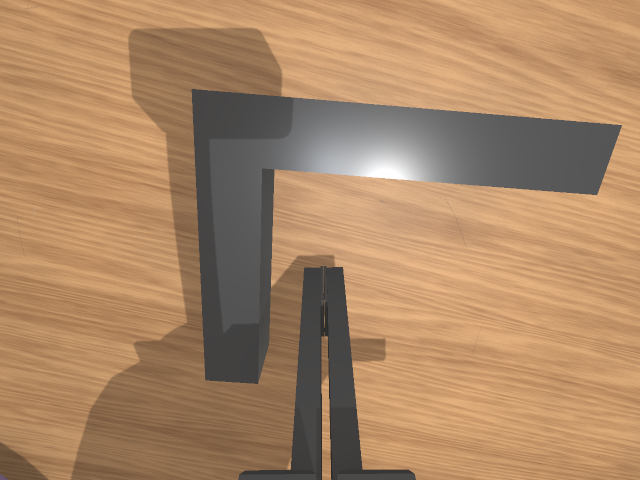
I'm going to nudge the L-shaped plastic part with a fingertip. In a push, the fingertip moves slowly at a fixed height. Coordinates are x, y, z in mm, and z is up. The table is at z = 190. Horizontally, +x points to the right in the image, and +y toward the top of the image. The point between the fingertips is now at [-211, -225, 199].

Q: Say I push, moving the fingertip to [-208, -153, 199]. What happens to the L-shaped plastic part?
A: It slides along with almost no turn.
